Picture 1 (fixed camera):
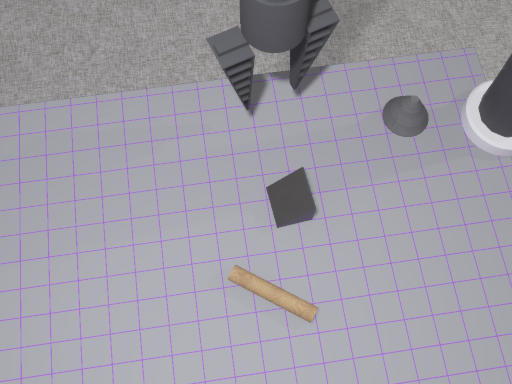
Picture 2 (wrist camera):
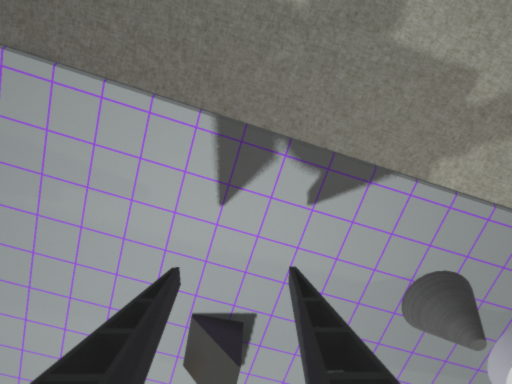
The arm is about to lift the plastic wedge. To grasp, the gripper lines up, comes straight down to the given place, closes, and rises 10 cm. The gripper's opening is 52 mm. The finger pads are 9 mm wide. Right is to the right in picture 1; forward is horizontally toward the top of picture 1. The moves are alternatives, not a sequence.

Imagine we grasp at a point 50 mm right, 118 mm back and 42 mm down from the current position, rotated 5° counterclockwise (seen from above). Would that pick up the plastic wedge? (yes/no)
no

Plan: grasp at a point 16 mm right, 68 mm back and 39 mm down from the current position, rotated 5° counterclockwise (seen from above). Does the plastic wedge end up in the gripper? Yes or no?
No
